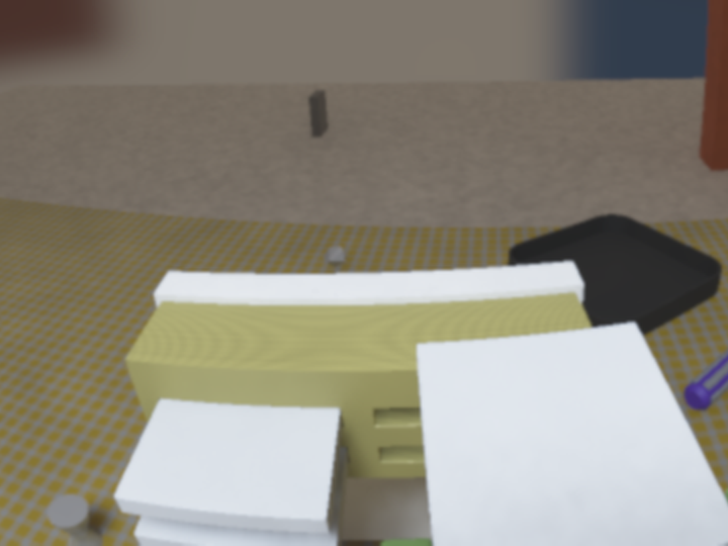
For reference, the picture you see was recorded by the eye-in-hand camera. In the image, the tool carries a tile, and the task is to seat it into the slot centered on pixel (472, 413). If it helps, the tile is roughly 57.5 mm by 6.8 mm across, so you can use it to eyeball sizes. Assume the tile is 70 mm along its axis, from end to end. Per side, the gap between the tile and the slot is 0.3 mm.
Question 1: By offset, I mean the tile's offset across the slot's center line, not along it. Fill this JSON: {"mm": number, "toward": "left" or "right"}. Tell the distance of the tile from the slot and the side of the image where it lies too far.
{"mm": 19, "toward": "right"}

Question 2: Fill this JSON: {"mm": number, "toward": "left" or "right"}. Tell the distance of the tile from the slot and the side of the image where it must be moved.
{"mm": 19, "toward": "left"}

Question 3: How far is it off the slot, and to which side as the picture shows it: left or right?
19 mm to the right

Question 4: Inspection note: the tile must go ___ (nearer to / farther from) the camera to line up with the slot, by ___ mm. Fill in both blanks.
Farther from, 31 mm

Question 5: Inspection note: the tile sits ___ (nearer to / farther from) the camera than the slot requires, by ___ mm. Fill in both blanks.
Nearer to, 31 mm

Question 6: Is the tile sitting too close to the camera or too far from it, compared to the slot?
Too close

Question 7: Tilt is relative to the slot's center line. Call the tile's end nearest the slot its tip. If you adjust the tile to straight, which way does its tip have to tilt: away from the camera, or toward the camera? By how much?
Away from the camera, 5 degrees
